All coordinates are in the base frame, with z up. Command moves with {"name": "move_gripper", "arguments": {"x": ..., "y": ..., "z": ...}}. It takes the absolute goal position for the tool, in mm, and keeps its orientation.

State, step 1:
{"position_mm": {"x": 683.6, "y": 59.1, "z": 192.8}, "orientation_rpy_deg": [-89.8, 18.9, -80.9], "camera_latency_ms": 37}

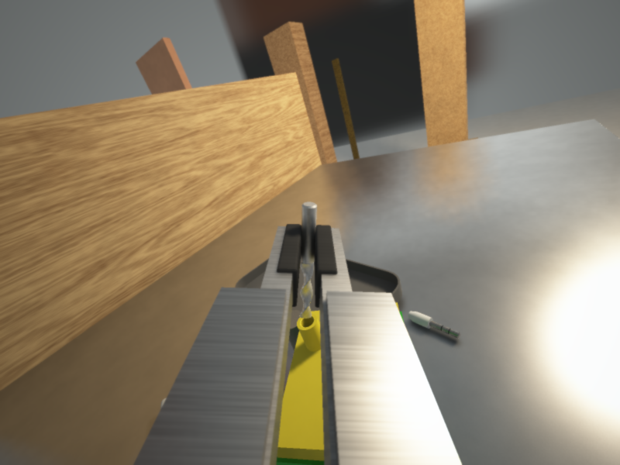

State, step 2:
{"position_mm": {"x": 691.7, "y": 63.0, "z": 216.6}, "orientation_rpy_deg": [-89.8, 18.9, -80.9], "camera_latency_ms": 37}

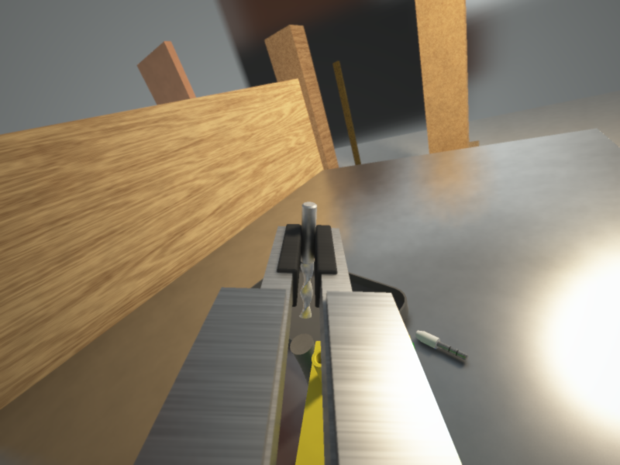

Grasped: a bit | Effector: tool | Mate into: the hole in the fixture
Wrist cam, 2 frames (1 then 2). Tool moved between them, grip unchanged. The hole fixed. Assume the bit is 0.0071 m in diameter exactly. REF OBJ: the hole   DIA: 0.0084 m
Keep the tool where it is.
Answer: {"name": "move_gripper", "arguments": {"x": 691.7, "y": 63.0, "z": 216.6}}
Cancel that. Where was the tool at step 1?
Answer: {"x": 683.6, "y": 59.1, "z": 192.8}
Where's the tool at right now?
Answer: {"x": 691.7, "y": 63.0, "z": 216.6}
